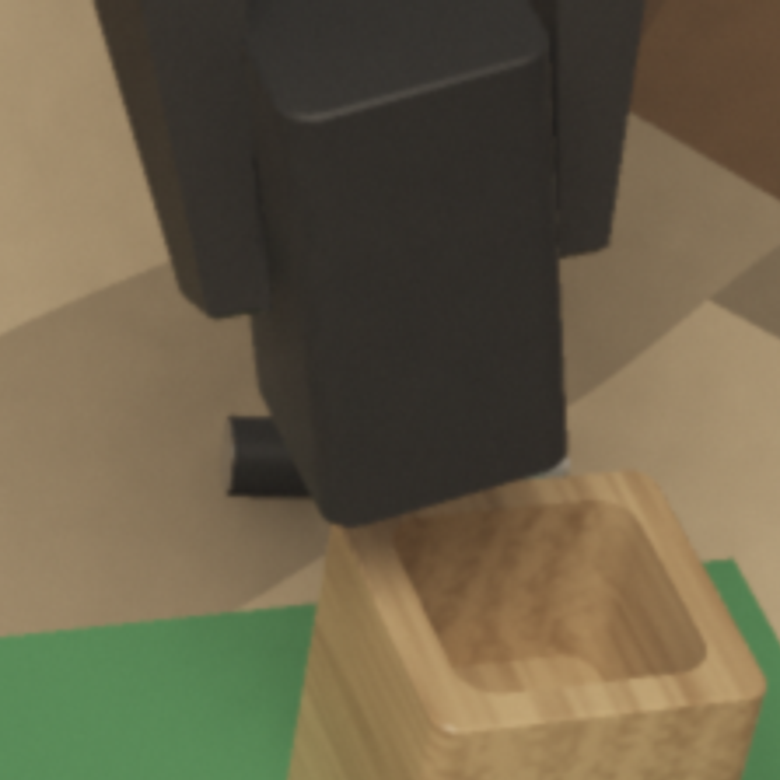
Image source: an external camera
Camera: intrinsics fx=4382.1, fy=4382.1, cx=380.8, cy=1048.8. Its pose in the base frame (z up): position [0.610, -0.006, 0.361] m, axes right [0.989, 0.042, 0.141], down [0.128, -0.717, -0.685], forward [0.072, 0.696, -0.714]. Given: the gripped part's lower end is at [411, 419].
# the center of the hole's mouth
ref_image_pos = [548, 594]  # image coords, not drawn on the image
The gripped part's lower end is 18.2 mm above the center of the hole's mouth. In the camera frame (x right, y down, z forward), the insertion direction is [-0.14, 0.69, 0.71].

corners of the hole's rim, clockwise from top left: [380, 521], [626, 496], [719, 669], [466, 698]
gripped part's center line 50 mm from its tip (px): [379, 45]
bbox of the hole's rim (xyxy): [380, 496, 719, 698]
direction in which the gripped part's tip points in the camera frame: [0.07, 0.63, 0.77]
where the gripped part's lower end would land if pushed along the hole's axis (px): [387, 548]
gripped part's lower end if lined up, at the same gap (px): [576, 465]
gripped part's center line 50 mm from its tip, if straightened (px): [484, 25]

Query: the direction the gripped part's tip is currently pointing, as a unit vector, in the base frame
[0.20, 0.09, -0.98]

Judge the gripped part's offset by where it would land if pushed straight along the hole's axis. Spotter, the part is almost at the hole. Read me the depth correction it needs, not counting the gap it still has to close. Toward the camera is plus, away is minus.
+2.2 mm

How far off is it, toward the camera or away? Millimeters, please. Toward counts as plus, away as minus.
-2.2 mm

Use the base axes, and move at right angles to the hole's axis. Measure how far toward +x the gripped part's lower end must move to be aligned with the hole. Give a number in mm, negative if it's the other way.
18.2

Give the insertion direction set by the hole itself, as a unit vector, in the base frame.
[0.00, 0.00, -1.00]

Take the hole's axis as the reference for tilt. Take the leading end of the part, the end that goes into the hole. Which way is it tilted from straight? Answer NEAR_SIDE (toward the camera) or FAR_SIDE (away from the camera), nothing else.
FAR_SIDE

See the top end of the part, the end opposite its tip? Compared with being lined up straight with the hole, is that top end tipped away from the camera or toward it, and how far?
Toward the camera, 6.3 degrees.

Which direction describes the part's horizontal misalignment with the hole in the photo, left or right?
Left

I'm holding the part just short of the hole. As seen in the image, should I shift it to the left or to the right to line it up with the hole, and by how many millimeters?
To the right, 18.5 mm

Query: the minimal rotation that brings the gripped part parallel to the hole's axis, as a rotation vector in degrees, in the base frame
[-5, 12, 0]

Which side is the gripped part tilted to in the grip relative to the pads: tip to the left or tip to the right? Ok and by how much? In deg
right, 7.4 deg

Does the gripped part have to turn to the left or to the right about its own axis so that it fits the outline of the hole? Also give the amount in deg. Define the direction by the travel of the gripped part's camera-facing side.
left, 1.2 deg

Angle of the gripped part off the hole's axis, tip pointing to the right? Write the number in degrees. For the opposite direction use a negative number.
11.2
